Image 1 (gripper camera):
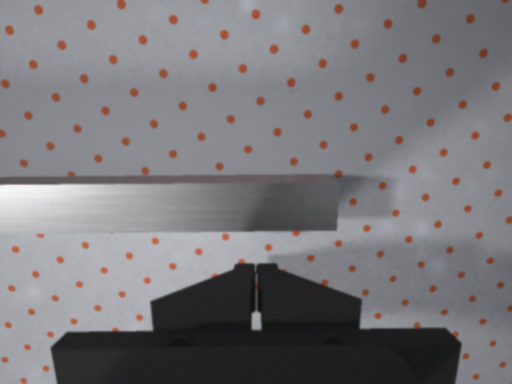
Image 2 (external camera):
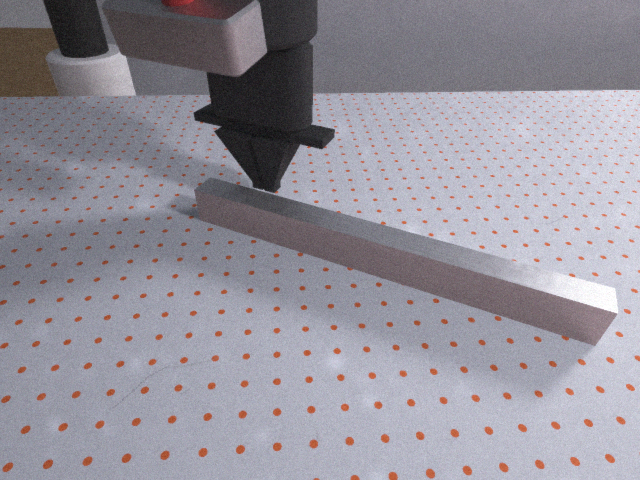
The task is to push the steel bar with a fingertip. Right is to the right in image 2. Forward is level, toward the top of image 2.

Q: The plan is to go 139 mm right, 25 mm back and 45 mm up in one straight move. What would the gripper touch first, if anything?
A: Nothing
